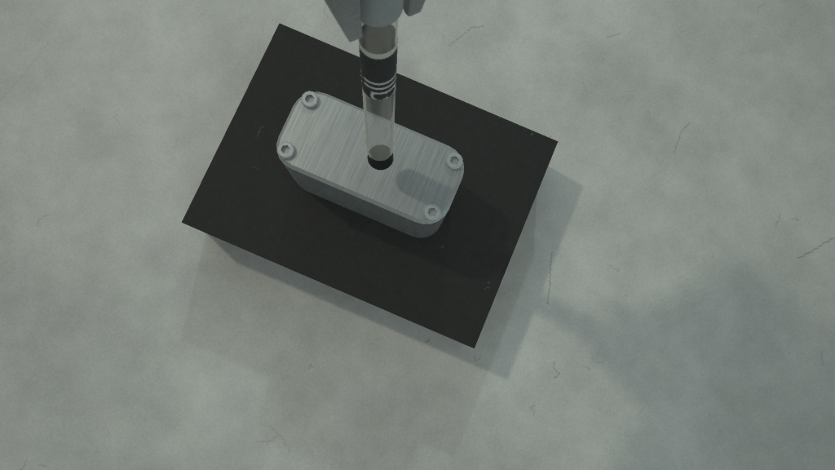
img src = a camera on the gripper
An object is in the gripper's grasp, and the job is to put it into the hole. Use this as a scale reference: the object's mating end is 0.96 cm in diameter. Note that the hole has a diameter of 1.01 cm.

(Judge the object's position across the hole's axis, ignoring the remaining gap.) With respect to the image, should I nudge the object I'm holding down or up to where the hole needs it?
up

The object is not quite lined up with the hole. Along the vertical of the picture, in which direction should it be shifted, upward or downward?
Upward

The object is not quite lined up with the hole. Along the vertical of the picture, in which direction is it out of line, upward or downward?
Downward

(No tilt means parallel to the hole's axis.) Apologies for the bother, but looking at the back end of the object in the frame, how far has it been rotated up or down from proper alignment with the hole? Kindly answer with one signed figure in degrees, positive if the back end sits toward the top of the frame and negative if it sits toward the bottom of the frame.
+7°
